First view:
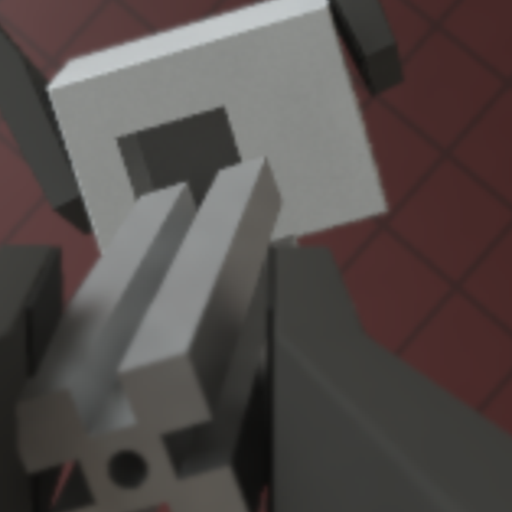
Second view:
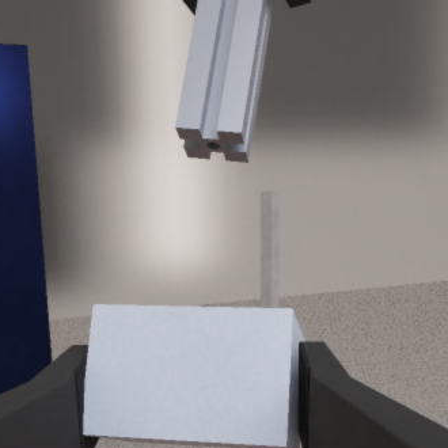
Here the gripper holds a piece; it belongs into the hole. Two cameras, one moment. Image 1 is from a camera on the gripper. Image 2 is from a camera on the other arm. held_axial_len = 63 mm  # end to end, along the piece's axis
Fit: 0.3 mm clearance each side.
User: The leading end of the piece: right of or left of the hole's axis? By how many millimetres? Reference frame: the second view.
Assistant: 7.0 mm left

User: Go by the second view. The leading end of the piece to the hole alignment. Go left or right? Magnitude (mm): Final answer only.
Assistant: 7.0 mm right

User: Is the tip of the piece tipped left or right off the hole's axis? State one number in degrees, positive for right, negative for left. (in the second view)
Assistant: -5

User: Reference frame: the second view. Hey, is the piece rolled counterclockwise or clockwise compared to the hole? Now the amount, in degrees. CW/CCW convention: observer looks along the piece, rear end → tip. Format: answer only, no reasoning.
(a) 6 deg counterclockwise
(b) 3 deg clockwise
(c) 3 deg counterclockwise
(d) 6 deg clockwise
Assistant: c

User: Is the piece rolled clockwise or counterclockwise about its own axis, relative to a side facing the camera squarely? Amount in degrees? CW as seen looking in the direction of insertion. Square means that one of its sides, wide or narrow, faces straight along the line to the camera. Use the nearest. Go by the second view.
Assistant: 13 deg clockwise

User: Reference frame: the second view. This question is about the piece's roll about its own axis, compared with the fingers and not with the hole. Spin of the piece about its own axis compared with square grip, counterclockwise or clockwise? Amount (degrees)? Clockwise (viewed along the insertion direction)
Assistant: 20 deg counterclockwise

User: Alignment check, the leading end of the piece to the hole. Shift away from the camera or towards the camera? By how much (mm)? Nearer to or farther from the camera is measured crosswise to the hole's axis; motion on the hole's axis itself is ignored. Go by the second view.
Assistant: 1.6 mm towards

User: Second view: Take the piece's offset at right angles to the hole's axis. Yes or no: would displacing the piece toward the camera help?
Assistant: Yes
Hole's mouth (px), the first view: (186, 175)
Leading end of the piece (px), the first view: (225, 237)
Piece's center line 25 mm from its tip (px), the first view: (195, 308)
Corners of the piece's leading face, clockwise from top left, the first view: (140, 196), (266, 155), (310, 278), (186, 317)
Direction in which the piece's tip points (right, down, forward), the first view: [0.13, -0.25, 0.96]
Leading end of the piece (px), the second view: (213, 145)
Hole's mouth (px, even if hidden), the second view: (231, 325)
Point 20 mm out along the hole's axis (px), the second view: (237, 237)
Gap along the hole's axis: 42.1 mm
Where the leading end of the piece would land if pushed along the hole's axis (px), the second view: (199, 324)
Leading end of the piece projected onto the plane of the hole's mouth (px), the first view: (236, 161)
